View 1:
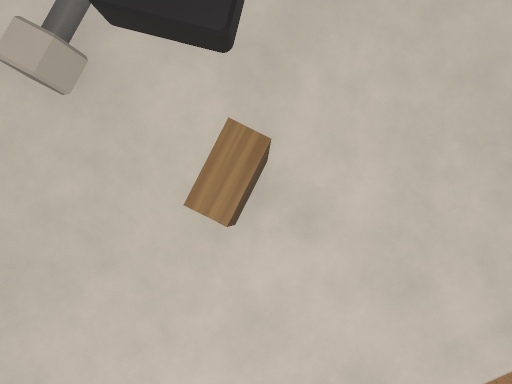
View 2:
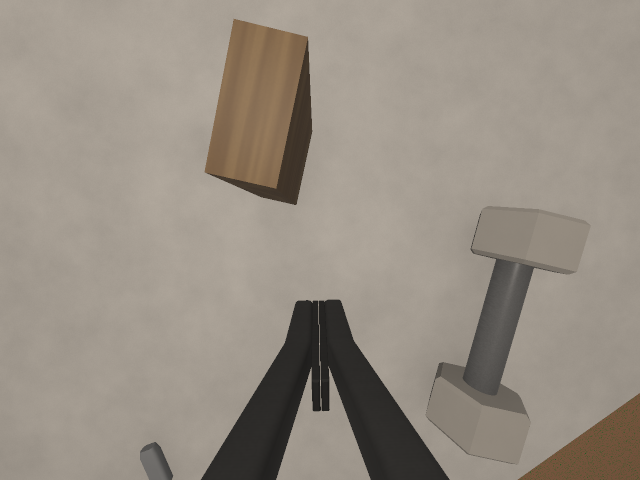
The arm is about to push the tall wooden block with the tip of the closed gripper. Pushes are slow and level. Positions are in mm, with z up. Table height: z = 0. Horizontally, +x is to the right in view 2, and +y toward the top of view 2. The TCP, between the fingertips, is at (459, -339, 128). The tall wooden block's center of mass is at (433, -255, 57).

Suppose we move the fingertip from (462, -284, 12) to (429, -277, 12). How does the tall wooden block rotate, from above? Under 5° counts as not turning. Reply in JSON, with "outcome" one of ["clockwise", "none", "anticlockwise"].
{"outcome": "clockwise"}
